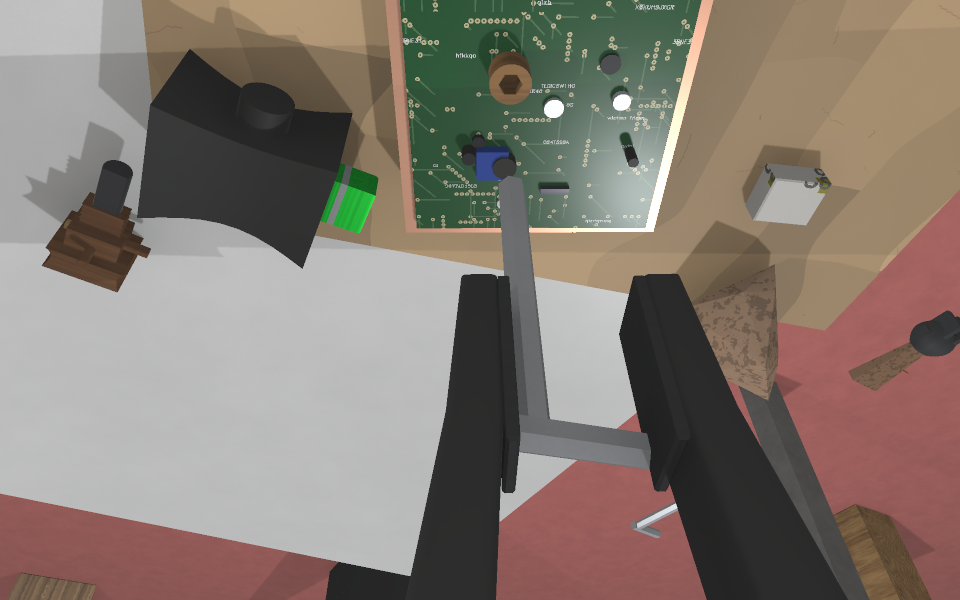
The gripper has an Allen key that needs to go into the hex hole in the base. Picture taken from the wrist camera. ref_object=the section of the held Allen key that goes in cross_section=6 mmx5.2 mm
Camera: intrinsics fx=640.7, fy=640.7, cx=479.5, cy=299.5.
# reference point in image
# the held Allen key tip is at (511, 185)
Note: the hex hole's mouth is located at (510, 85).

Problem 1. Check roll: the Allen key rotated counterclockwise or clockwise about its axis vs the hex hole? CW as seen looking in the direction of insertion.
Clockwise
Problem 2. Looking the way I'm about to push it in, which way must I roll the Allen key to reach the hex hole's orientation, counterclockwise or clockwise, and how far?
Counterclockwise, 15°.
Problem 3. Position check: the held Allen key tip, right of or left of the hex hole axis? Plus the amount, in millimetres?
Left, 2.2 mm
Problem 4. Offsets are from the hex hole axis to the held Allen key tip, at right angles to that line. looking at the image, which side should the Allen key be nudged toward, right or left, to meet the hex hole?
right
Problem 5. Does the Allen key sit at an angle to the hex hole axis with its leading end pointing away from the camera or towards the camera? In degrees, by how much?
0°
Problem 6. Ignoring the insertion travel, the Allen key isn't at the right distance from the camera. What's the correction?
Move it farther from the camera.
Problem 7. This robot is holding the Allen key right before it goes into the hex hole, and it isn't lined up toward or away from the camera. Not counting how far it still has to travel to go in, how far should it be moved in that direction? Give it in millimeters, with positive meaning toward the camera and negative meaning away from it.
-2.7 mm
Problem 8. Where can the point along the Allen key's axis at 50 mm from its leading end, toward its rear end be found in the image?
(526, 362)
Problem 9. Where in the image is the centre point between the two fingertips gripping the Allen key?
(566, 305)
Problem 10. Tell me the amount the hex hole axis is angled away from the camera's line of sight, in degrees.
27°
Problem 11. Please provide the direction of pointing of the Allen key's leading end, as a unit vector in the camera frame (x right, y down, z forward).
[-0.02, -0.71, 0.71]
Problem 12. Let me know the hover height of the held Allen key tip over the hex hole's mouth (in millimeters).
51.9 mm
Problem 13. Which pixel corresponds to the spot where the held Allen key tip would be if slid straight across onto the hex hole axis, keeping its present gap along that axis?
(522, 194)
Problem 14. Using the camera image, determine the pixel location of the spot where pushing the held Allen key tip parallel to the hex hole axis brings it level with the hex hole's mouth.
(501, 76)
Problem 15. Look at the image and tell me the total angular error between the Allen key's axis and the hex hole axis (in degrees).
0°
